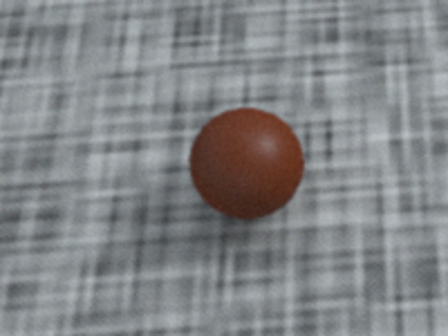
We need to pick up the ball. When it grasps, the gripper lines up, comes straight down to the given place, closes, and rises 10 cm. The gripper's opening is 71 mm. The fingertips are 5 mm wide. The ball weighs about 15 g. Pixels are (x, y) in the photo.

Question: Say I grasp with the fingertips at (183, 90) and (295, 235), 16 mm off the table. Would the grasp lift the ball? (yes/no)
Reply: yes
